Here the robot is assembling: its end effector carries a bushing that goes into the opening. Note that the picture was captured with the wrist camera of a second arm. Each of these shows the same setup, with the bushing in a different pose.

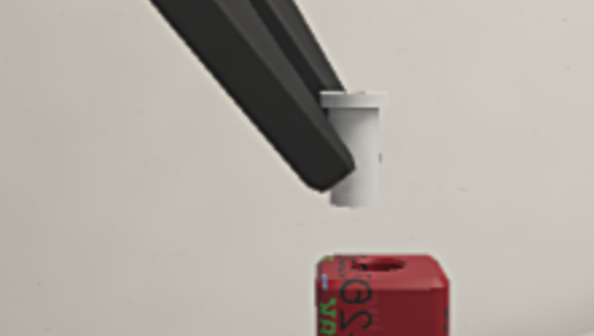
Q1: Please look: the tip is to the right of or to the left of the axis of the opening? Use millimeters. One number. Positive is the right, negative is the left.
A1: -3.5

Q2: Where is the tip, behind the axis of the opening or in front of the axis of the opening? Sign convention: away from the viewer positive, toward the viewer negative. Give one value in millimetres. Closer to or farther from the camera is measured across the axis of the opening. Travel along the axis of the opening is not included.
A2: -2.6

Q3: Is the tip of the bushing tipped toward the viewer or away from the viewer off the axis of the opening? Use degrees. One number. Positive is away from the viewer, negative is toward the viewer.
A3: 0.0

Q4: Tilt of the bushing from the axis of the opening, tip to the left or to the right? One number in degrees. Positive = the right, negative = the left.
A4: 0.0
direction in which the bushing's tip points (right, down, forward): [0.00, 1.00, 0.02]
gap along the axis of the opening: 10.3 mm

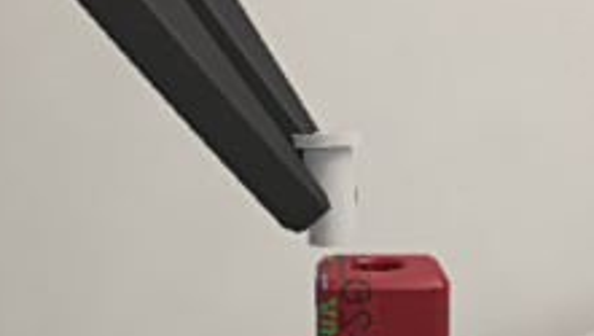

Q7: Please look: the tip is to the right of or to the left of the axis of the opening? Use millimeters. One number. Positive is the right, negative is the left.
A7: -7.0

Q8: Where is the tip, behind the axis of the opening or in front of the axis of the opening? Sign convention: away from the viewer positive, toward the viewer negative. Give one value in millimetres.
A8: -3.2

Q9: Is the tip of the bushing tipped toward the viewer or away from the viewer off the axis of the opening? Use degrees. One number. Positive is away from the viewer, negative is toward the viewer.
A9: -3.6

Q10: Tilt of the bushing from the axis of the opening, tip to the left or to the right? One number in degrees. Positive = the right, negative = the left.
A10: 2.8
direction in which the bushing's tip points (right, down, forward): [0.05, 1.00, -0.05]
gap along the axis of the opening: 4.1 mm

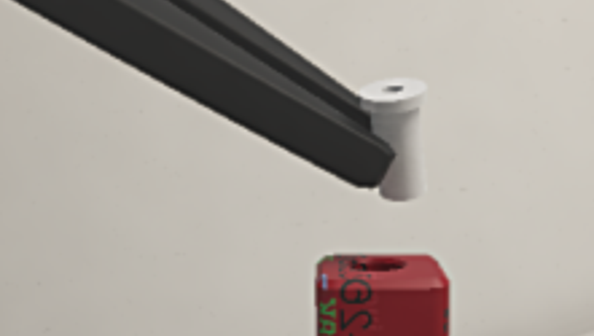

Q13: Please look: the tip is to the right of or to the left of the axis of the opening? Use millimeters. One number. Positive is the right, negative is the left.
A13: 4.1

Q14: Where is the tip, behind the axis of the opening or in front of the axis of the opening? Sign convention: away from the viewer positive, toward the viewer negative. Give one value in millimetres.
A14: 0.9

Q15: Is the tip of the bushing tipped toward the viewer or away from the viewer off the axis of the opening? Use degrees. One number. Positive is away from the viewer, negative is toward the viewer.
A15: 17.3

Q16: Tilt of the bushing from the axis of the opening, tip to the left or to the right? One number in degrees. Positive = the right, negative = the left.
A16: 5.7
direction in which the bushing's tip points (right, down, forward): [0.11, 0.95, 0.31]
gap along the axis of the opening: 11.8 mm

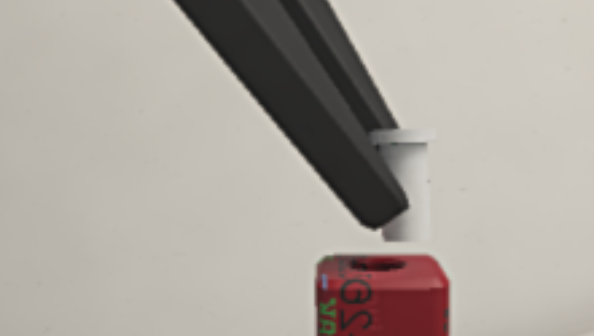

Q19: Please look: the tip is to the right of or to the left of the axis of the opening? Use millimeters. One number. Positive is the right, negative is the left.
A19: 4.7

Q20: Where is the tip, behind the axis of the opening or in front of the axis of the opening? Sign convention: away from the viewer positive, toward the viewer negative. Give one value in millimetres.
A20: -2.5

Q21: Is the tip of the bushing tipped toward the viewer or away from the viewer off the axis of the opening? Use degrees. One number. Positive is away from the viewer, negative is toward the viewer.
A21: -5.9

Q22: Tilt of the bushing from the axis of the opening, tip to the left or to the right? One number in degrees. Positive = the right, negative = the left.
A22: 2.4
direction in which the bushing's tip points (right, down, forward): [0.04, 1.00, -0.09]
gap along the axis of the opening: 4.6 mm
